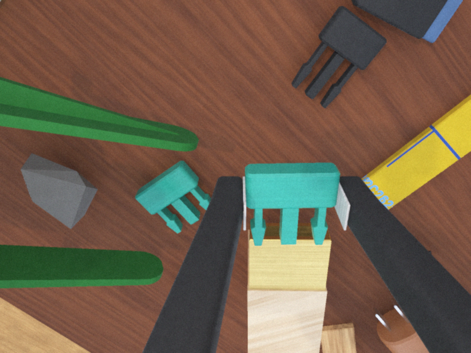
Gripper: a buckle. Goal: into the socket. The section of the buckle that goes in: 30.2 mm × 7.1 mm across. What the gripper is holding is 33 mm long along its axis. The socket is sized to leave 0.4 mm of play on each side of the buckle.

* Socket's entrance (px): (288, 231)
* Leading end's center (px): (287, 239)
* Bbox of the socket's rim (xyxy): [255, 225, 324, 236]
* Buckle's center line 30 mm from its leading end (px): (291, 174)
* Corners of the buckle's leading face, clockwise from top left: (253, 235), (319, 234), (322, 245), (254, 246)
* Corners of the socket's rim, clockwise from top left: (255, 225), (321, 226), (324, 236), (255, 236)
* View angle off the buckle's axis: 52 degrees
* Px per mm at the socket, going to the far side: 1.3
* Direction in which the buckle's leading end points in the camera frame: [0.02, 0.88, 0.48]
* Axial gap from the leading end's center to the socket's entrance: 10.6 mm
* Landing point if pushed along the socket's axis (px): (286, 260)
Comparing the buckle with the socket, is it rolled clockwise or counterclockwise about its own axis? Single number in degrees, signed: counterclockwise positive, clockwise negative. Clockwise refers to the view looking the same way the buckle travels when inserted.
2
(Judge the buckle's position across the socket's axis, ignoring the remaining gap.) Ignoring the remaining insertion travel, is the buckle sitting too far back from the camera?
No.
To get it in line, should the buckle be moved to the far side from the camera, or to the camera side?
To the far side from the camera, 20.5 mm.
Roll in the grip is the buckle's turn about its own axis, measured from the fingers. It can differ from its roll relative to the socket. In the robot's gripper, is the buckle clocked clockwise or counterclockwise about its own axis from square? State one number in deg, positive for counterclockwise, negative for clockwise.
0
